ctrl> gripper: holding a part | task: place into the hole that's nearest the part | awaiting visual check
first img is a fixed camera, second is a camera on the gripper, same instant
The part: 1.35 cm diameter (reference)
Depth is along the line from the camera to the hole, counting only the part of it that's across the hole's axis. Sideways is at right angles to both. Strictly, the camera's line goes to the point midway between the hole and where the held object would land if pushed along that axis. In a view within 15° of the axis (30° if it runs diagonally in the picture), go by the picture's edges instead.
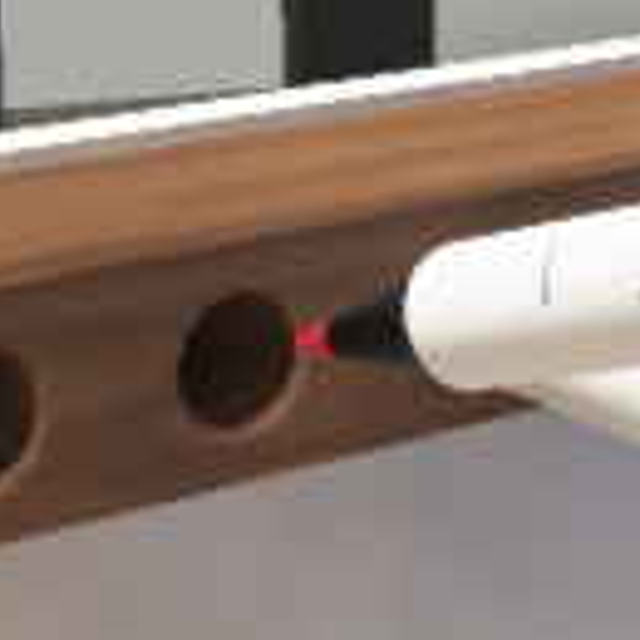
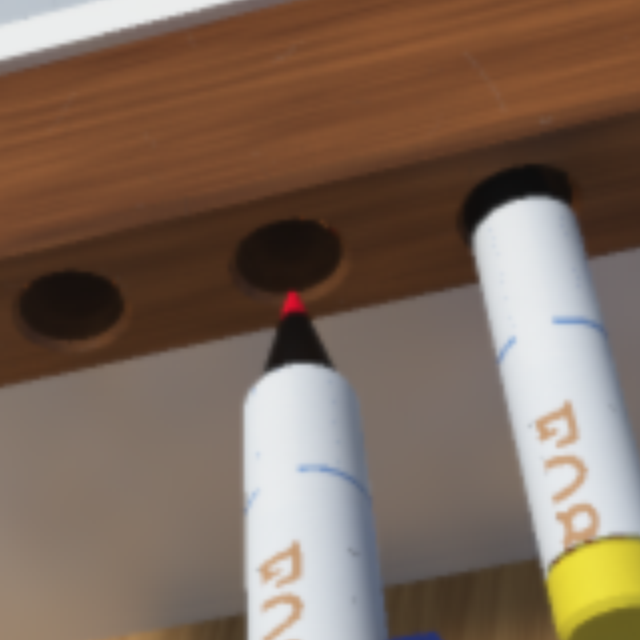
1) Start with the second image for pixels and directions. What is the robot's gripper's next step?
Tilt the part's rear end 19 deg farther from the camera, pivoting on its leading end. Move the part 4.4 mm farther from the camera. Then guide it straight in.
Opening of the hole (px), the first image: (244, 362)
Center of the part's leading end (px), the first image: (302, 344)
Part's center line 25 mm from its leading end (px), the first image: (451, 319)
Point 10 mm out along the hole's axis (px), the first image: (301, 387)
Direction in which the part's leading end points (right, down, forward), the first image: [-0.60, 0.15, 0.78]
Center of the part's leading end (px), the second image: (293, 296)
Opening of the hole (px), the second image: (290, 263)
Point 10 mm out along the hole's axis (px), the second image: (297, 320)
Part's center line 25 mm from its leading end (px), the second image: (300, 403)
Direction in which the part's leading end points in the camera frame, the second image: [0.00, -0.65, 0.76]
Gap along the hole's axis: 9.7 mm
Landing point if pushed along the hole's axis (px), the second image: (285, 240)
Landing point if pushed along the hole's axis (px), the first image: (246, 321)
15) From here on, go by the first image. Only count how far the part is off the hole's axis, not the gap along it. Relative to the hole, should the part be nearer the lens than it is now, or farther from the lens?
Farther
